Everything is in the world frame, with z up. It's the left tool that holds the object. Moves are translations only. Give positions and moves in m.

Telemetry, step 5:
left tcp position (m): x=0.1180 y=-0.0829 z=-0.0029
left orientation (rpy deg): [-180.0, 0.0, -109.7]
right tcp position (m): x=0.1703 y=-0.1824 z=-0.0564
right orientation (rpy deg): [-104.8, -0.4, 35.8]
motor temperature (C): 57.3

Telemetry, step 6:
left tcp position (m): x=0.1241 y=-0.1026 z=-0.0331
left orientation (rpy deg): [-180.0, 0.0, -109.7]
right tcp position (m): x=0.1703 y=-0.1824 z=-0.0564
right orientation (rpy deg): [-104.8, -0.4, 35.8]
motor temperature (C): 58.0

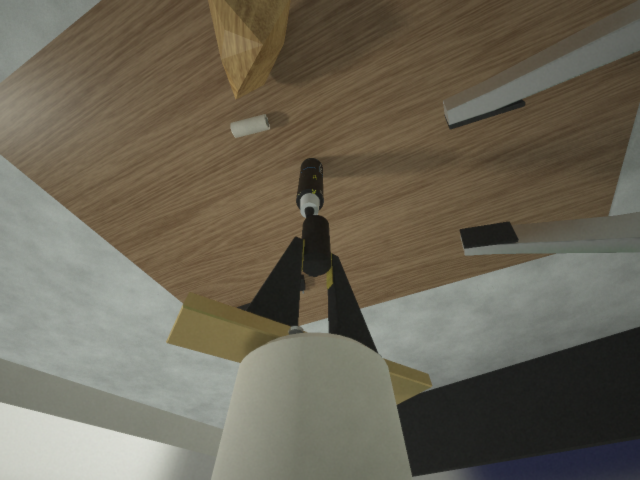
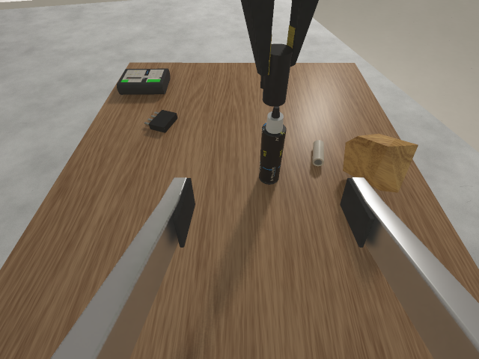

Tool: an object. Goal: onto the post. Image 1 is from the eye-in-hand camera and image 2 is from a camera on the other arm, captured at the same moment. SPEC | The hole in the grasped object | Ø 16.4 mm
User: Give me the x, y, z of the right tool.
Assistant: x=0.1703 y=-0.1824 z=-0.0564
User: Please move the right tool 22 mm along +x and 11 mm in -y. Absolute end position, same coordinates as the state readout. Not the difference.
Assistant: x=0.1923 y=-0.1934 z=-0.0564
